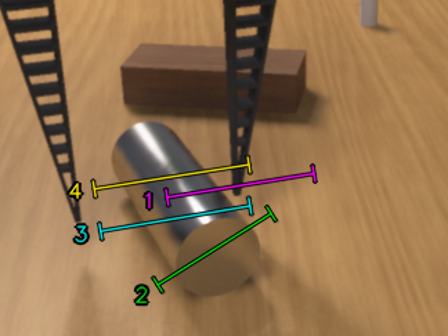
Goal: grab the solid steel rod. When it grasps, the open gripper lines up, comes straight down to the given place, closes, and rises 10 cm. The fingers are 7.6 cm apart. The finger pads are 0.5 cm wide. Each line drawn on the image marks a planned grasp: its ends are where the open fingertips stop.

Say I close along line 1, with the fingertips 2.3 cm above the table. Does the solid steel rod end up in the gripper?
No.
